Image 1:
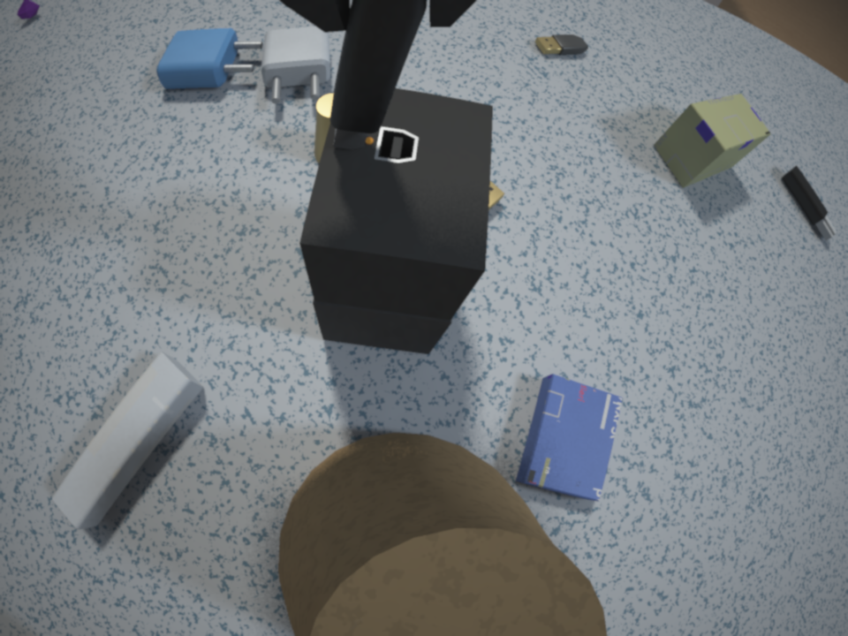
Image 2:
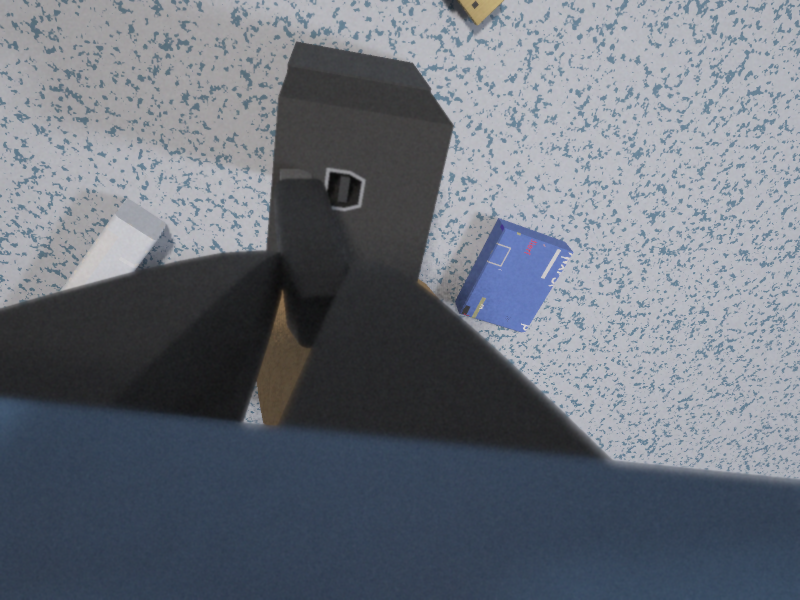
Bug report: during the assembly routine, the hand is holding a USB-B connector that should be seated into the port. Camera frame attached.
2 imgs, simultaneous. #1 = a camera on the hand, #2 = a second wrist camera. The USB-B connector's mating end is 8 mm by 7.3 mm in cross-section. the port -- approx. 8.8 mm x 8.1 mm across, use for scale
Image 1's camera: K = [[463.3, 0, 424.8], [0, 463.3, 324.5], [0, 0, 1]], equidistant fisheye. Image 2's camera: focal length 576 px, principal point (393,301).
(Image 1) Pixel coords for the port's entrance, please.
(397,145)
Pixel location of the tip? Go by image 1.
(349,135)
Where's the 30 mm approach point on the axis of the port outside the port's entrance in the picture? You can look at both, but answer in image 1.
(412,53)
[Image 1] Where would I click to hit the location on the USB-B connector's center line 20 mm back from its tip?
(363,84)
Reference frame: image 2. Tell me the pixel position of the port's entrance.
(343,190)
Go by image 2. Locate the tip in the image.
(295,184)
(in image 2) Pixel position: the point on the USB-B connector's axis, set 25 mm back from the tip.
(306,236)
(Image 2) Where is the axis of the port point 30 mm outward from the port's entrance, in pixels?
(346,244)
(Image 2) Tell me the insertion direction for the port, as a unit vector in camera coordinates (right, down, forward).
[-0.09, -0.52, 0.85]
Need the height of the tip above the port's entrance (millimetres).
0.8
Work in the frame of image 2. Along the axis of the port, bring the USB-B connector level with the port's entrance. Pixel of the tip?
(295,182)
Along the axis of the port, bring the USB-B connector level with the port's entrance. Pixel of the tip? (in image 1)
(349,137)
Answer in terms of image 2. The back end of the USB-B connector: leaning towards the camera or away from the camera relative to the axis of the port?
Away
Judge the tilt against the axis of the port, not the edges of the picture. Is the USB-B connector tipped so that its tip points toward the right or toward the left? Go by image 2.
Its tip points toward the left.
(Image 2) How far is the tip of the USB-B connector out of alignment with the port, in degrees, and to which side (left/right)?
8 degrees, left
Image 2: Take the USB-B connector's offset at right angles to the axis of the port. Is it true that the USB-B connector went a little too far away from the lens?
No
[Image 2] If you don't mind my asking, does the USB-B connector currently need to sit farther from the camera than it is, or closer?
farther
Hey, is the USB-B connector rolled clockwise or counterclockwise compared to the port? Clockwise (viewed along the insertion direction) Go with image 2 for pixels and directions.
Counterclockwise
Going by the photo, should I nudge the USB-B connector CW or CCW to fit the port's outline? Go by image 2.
Nudge it 6° CW.
